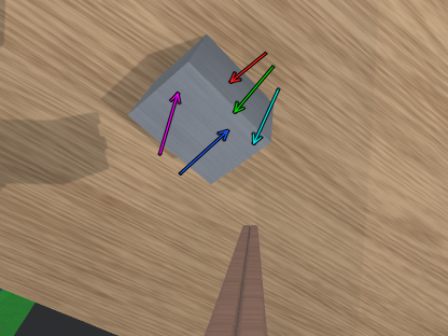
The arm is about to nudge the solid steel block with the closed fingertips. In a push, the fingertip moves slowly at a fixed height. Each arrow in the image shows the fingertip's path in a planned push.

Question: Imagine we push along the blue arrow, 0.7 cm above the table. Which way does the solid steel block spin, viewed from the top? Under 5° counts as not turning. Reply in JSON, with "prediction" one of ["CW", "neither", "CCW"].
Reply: {"prediction": "CCW"}
